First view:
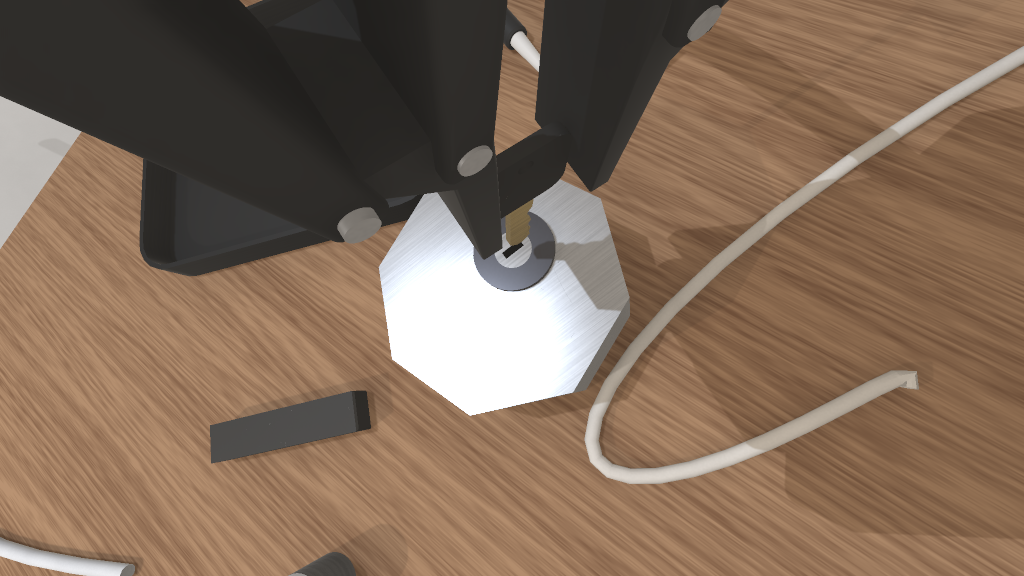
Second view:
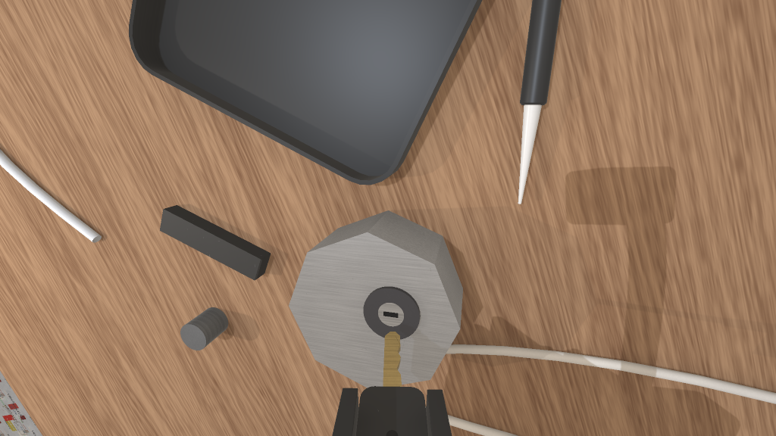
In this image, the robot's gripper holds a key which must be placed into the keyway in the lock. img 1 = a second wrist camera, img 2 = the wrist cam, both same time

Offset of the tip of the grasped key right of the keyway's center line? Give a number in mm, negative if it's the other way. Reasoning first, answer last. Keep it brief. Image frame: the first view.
Leading end at (518, 239), keyway at (512, 249)
Gap along the axis ≈ 11.0 mm
Pushed straight in, it lands at (525, 249)
Its miss has a component of 12.9 px right
Scale that way ≈ 2.82 px/mm
Offset = 12.9 / 2.82 = 4.6 mm
So: +4.6

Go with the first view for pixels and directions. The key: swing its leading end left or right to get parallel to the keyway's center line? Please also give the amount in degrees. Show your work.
Leading end at (518, 239)
50 mm back along its center line: (521, 161)
If it were straight, that would be at (462, 169)
The difference has a component of 57.1 px right
At about 4.52 px/mm, that's 57.1 / 4.52 = 12.6 mm
Its rear end leans asin(12.6 / 50) = 15° that way, so its leading end points left
So: Right, 15 degrees

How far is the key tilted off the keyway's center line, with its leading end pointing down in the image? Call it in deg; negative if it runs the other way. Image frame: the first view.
+1

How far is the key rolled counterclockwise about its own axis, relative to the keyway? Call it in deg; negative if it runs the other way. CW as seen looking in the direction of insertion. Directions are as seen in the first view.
-1
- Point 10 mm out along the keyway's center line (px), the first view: (505, 240)
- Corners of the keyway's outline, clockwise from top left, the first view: (502, 253), (519, 239), (523, 245), (506, 258)
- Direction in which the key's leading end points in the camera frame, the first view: [0.00, 0.23, 0.97]
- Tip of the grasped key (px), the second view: (392, 333)
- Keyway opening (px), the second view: (390, 314)
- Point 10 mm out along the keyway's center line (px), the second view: (386, 325)
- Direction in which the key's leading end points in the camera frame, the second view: [0.02, -0.40, 0.92]
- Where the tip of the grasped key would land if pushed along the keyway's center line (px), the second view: (397, 320)

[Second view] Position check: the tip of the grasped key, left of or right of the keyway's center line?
Right

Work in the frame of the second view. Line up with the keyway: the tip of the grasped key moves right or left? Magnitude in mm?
Left, 4.3 mm

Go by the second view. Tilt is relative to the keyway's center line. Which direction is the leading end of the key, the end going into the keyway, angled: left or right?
left

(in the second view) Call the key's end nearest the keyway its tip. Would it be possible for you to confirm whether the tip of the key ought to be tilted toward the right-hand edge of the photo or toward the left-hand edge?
It ought to be tilted toward the right-hand edge.
